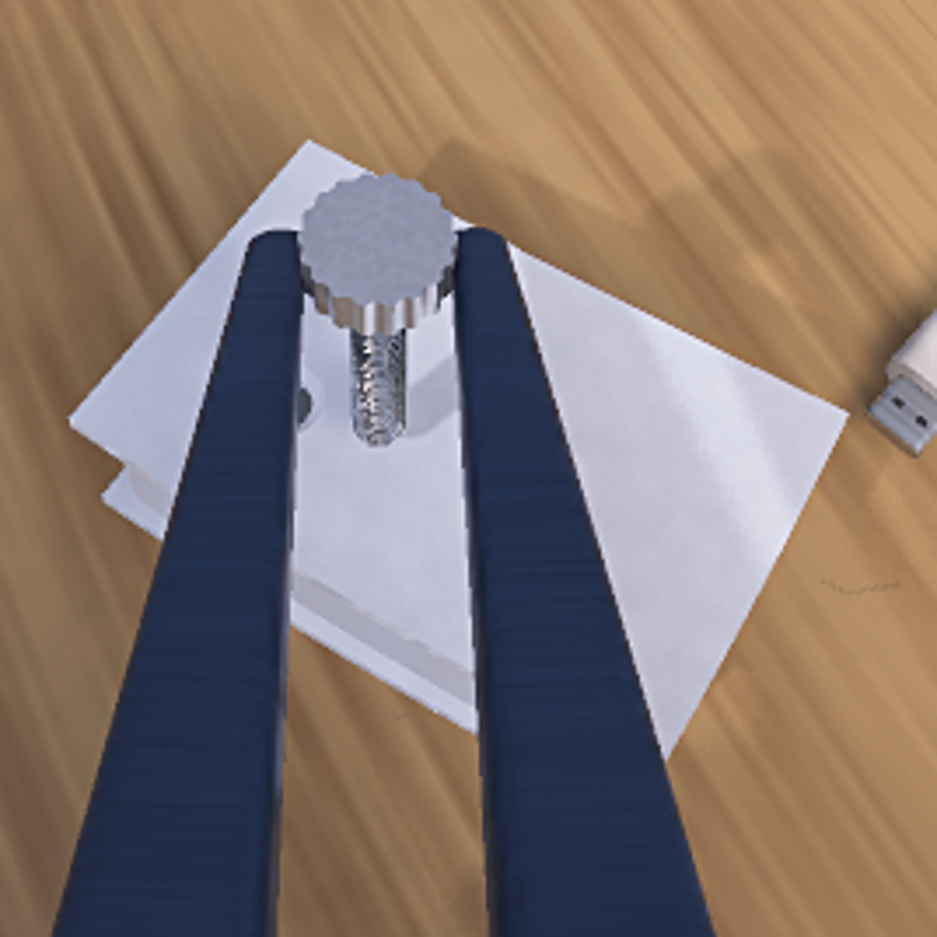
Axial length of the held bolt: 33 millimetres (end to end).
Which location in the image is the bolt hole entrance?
[281, 398]
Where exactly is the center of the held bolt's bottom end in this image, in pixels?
[379, 425]
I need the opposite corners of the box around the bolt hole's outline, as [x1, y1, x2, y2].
[250, 371, 312, 425]
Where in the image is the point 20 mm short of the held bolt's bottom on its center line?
[378, 321]
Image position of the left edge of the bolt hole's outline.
[250, 400]
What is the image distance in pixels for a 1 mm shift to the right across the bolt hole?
10.3
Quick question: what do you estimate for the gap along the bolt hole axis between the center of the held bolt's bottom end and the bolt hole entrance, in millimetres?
4
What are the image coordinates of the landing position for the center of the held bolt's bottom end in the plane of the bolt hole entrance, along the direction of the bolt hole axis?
[379, 441]
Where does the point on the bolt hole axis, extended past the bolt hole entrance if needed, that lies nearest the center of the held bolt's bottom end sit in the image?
[278, 381]
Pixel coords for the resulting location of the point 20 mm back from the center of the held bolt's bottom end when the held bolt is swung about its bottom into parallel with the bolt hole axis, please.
[378, 321]
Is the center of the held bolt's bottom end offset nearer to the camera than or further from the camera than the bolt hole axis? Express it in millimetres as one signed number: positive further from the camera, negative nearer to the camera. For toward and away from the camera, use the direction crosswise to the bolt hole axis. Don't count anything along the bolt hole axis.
-5
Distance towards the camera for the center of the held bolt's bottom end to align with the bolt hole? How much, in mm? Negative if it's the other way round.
-5
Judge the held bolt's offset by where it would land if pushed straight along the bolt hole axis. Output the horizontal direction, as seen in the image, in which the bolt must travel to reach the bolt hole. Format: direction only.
left
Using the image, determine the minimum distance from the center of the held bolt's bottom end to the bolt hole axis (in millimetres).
11
